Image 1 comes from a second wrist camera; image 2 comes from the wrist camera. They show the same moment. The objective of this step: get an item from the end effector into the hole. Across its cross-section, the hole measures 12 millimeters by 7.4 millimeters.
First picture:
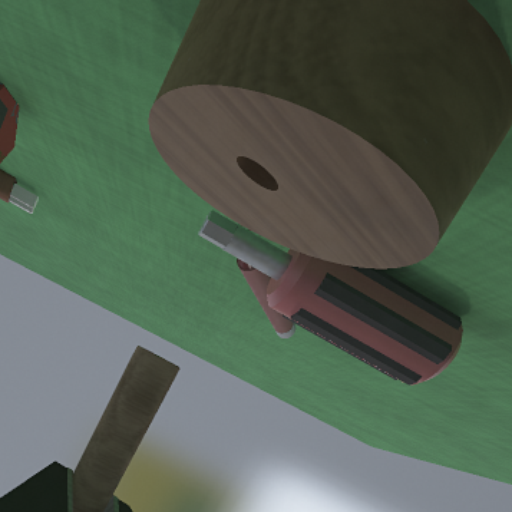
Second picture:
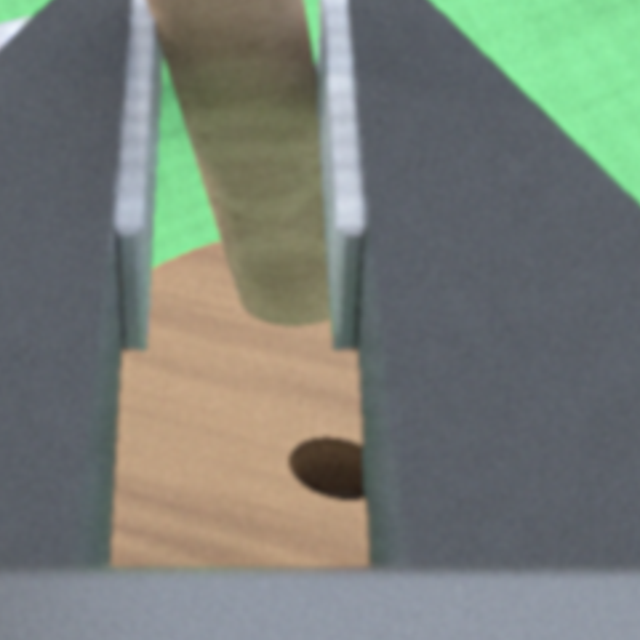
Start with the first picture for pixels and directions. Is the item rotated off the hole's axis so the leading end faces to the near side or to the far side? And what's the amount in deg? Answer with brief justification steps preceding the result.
If it were straight, the item would be seen about 87° from end-on
It's seen about 88° from end-on
Its back end leans 88 - 87 = 1° to the far side, so its leading end points to the near side
Final answer: Near side, 1°
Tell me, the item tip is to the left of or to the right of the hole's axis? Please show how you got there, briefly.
Leading end at [159, 356], hole at [257, 173]
Gap along the axis ≈ 40.1 mm
Pushed straight in, it lands at [252, 177]
Its miss has a component of 3.2 px left
Scale that way ≈ 4.84 px/mm
Offset = 3.2 / 4.84 = 0.7 mm
Final answer: Left
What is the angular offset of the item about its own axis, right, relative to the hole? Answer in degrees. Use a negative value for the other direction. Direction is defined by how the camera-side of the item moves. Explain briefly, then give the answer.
Across its leading end, its midline runs from [138, 345] to [179, 367]
Matched to the hole, that would run from [141, 346] to [176, 365]
So it's rolled about 18° left
Final answer: -18
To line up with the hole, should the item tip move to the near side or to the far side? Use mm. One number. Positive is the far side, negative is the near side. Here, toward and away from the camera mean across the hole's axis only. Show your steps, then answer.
The first picture: leading end at [159, 356], hole at [257, 173]
The second picture: leading end at [298, 294], hole at [338, 468]
Let g be the gap along the axis, d the offset away from the first picture's camera, and s the offset to the right in the first picture
s ≈ -0.7 mm
In the first picture it looks 38.6 mm out along the axis: 0.94 g + 0.34 d = 38.6
In the second picture it looks 16.8 mm out along the axis: 0.36 g + 0.92 d - 0.14 s = 16.8
Solving: g = 40.2 mm, d = 2.4 mm
Final answer: -2.4
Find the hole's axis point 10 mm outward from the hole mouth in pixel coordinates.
[232, 222]
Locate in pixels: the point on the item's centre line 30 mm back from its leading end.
[100, 470]
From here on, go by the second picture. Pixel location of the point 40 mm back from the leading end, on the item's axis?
[240, 62]
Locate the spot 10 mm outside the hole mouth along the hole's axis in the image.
[330, 436]
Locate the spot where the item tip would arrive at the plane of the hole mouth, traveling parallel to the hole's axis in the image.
[335, 446]
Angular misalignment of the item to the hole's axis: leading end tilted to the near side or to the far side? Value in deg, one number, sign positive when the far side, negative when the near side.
-1
